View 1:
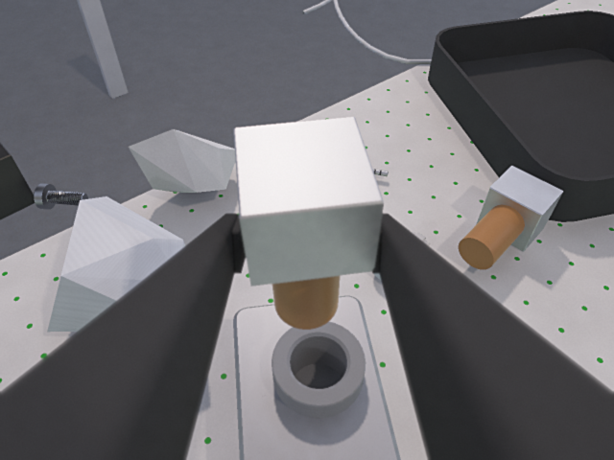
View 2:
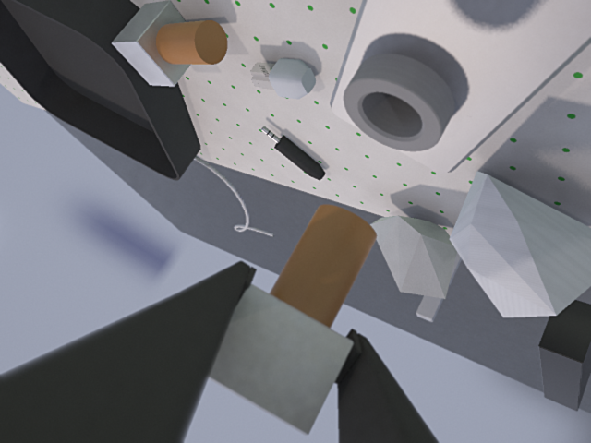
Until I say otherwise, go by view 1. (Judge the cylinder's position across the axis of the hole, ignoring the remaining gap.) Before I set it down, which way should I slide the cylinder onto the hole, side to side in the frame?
Right
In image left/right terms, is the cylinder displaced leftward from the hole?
Yes
